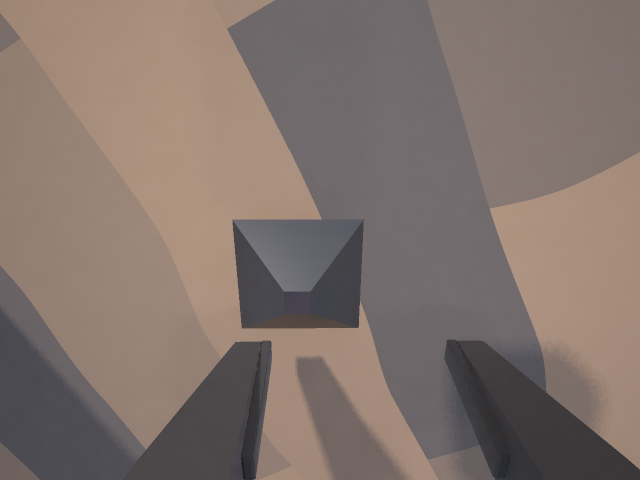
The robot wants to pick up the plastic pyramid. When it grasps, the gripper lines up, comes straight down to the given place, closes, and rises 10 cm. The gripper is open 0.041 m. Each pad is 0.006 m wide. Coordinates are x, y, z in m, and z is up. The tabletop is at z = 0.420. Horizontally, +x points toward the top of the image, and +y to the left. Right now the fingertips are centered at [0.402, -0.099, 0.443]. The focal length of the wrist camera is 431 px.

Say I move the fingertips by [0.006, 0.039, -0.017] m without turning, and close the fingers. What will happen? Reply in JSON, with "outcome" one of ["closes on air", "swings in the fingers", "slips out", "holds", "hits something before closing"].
{"outcome": "hits something before closing"}
